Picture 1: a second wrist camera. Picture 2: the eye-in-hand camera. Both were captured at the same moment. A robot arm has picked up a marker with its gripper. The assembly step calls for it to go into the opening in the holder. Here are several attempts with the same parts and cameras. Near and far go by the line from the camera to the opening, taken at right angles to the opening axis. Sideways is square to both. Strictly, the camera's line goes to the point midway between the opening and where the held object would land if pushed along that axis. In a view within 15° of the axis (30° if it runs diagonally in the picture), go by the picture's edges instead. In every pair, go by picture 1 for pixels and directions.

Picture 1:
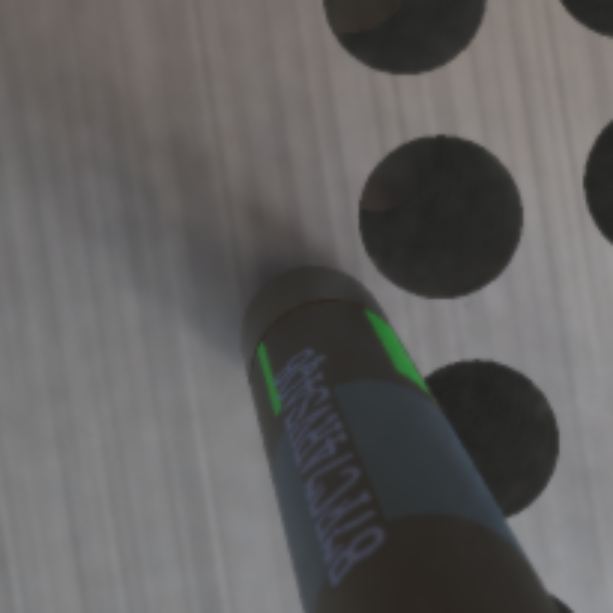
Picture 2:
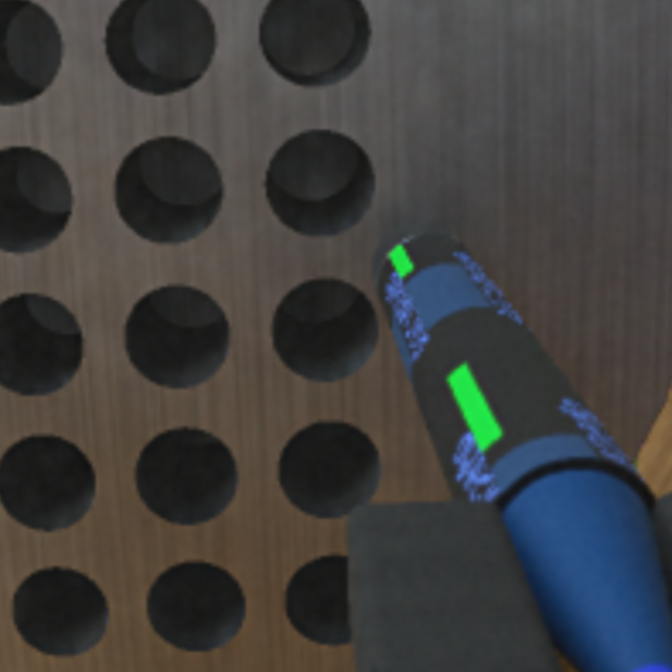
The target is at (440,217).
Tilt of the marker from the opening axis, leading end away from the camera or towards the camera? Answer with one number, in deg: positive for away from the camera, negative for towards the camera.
0
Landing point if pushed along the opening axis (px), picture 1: (311,333)
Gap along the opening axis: 1.0 mm

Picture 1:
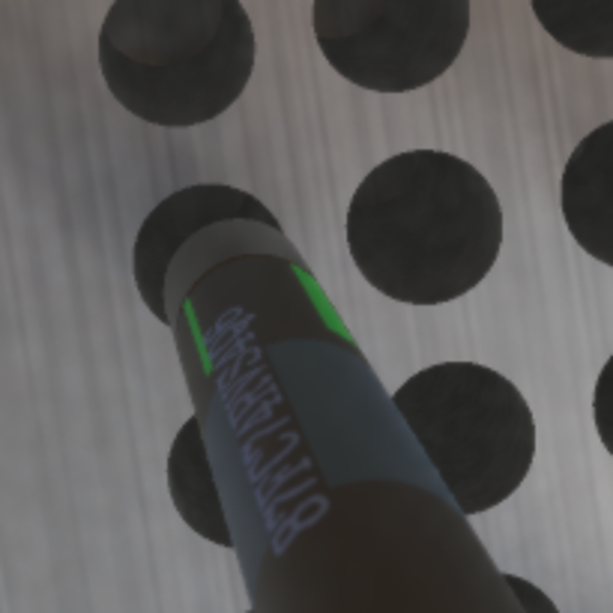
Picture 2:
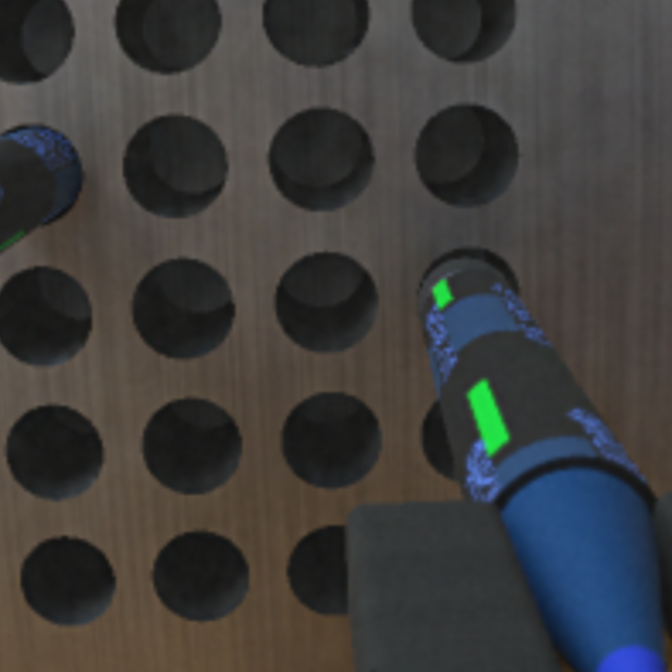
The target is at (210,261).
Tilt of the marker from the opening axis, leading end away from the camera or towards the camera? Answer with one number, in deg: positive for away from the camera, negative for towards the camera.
-1
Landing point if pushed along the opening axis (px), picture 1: (228,264)
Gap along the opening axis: 8.0 mm

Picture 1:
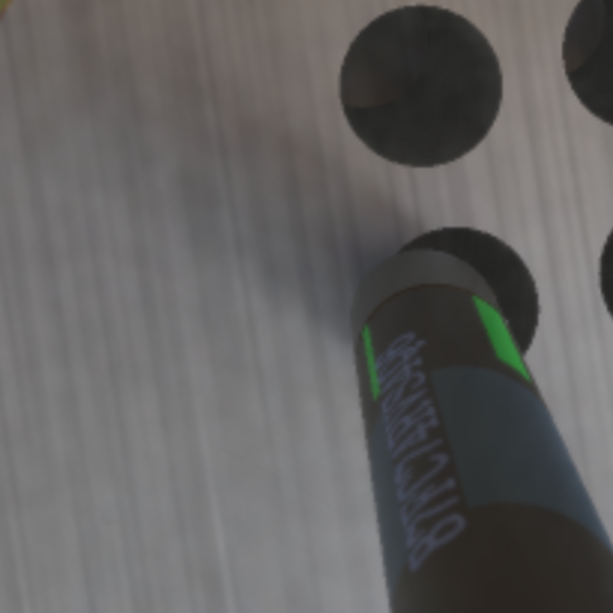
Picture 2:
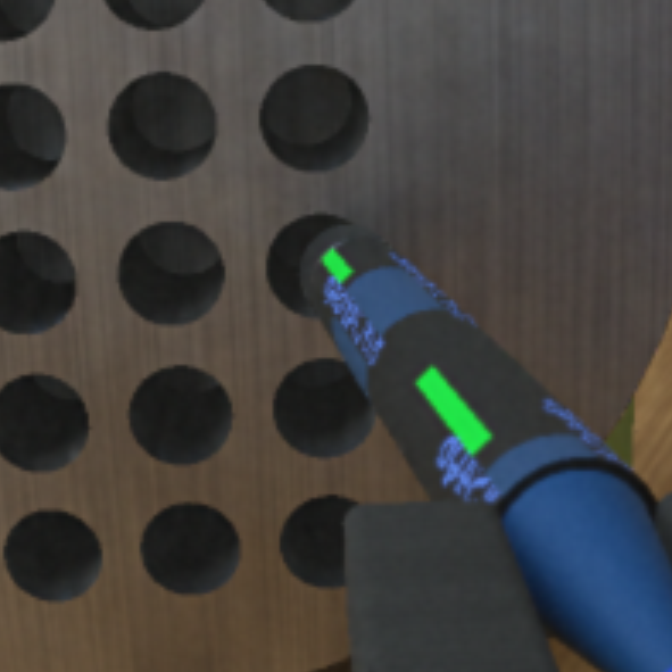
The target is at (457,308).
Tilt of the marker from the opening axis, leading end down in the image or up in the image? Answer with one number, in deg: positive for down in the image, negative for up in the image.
-1
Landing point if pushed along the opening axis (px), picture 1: (418,311)
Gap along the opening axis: 2.9 mm

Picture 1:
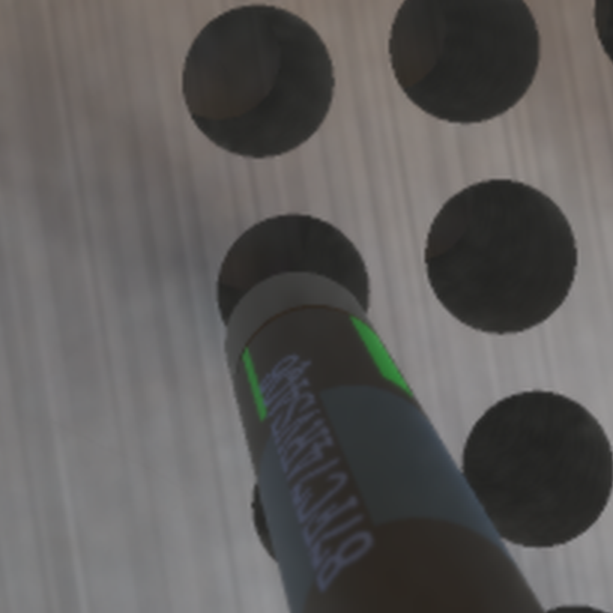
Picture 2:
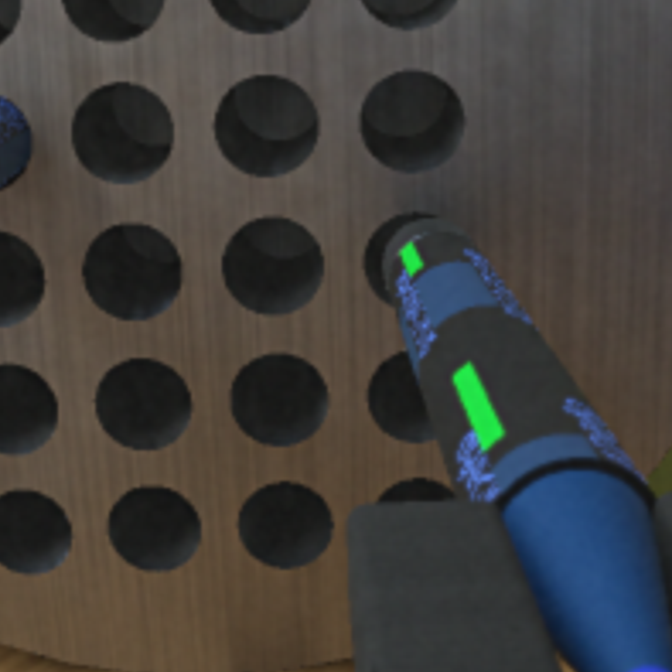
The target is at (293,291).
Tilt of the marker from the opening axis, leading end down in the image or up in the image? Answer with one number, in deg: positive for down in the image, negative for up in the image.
-3
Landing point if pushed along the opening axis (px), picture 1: (280,316)
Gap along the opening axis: 10.5 mm

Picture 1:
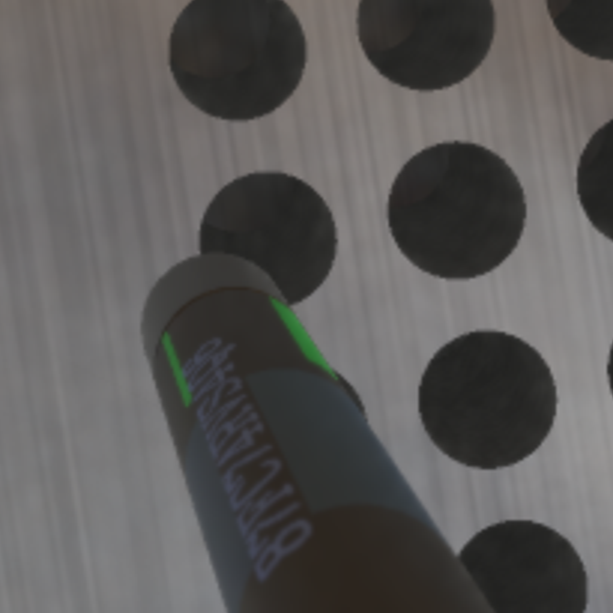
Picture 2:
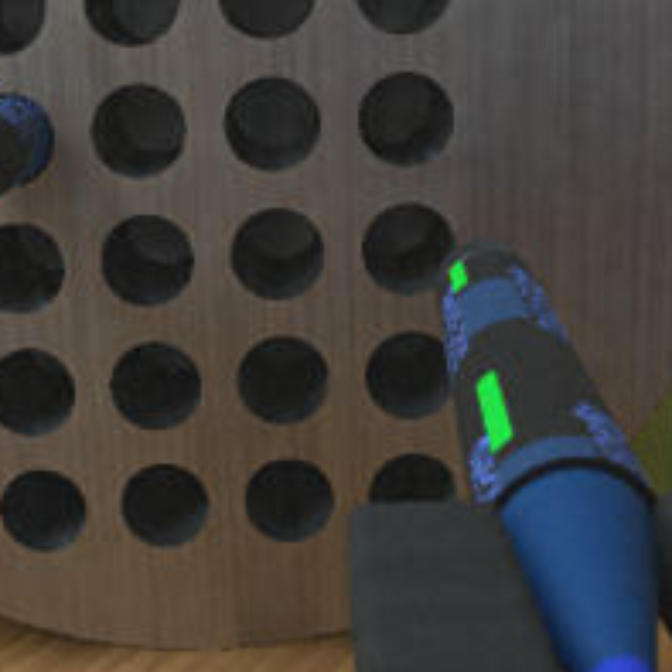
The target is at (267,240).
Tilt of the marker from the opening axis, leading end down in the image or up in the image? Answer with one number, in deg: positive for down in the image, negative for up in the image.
-1
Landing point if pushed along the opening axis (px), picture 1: (195,251)
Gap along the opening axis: 28.0 mm
